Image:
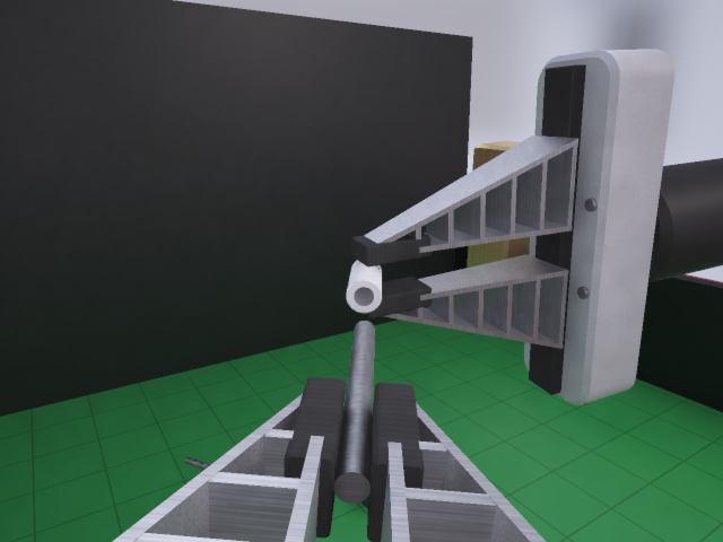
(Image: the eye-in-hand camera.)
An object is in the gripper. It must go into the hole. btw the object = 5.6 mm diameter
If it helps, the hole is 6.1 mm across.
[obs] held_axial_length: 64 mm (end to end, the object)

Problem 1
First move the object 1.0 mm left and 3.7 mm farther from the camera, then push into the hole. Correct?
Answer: Not yet. That move goes the wrong way. Move the object 1.0 mm left and 3.7 mm closer to the camera. Then guide it straight in.

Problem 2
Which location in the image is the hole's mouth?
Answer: (363, 296)

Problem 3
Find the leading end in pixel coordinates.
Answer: (364, 330)

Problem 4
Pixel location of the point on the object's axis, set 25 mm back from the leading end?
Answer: (361, 371)

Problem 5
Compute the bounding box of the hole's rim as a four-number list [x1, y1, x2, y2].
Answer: [353, 287, 374, 306]

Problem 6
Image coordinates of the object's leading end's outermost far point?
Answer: (363, 339)

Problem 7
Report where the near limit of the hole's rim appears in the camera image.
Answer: (364, 287)

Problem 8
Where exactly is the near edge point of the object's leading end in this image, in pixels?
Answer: (365, 320)

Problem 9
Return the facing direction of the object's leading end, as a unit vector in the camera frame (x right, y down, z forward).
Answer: [0.03, -0.26, 0.96]

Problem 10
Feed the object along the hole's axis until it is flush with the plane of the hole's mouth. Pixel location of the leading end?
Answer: (366, 308)

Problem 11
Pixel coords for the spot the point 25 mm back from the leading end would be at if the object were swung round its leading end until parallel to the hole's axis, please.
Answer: (361, 372)

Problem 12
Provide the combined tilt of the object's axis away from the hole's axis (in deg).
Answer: 0
